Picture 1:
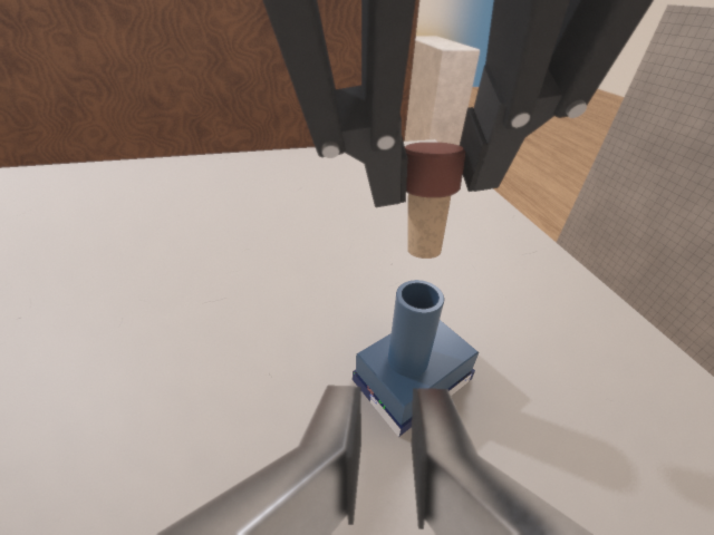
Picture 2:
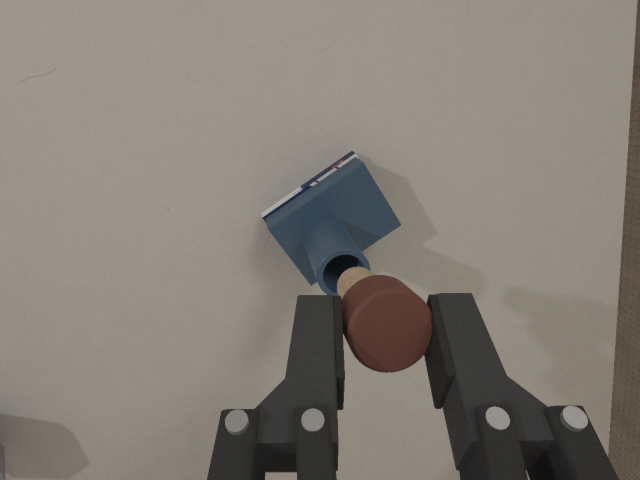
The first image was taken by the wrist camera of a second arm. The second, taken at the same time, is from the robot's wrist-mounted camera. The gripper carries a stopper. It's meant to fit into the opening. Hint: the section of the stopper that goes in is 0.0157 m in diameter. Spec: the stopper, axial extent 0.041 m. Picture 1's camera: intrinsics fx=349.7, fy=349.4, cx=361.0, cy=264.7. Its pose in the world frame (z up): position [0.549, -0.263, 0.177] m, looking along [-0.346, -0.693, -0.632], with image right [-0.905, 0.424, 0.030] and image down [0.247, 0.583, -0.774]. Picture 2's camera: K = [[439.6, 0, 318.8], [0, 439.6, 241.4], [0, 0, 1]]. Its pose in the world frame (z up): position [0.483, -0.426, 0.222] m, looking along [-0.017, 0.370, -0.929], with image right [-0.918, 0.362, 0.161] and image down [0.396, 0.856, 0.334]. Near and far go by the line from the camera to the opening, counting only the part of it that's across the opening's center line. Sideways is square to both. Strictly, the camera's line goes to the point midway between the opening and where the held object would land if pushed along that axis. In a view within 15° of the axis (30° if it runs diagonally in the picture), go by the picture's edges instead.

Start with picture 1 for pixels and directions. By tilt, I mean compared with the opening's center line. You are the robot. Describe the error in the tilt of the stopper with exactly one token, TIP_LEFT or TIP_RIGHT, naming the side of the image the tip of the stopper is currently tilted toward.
TIP_RIGHT
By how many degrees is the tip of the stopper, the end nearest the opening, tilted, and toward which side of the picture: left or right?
4° to the right
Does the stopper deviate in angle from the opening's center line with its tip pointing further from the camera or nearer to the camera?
Nearer
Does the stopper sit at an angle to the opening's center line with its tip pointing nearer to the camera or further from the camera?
Nearer
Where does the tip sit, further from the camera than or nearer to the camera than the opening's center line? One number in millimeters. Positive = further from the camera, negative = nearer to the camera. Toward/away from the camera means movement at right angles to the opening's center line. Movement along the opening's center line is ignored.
4.5
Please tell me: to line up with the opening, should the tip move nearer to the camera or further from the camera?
Nearer
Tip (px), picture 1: [424, 250]
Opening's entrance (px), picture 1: [420, 295]
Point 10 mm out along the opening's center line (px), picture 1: [423, 278]
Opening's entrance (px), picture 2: [344, 274]
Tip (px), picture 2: [356, 286]
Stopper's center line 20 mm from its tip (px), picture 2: [371, 305]
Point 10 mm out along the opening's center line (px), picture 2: [350, 285]
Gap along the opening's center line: 20.7 mm
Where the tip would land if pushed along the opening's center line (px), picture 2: [343, 262]
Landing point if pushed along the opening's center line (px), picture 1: [417, 287]
